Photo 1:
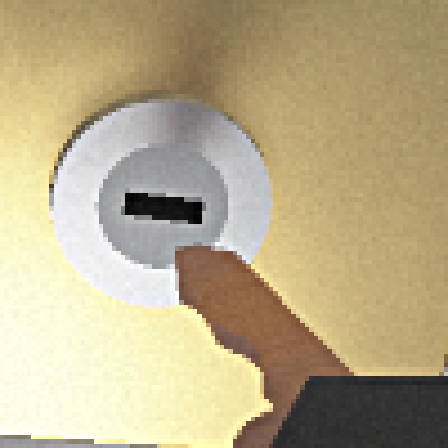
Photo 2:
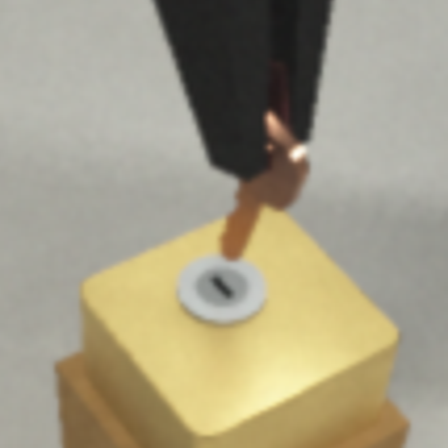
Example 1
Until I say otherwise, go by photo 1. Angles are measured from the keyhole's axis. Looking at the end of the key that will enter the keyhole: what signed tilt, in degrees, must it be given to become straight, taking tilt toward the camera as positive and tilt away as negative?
-6.1°
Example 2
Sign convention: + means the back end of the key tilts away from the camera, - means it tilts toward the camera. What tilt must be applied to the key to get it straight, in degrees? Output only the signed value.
-6.1
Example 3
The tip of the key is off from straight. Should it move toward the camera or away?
away
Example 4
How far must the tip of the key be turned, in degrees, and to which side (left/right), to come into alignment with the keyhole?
13.6 degrees, right
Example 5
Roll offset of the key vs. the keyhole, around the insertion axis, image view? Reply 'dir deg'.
ccw 13.0
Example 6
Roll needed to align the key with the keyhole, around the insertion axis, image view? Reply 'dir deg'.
cw 13.0
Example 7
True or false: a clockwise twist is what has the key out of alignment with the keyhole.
False
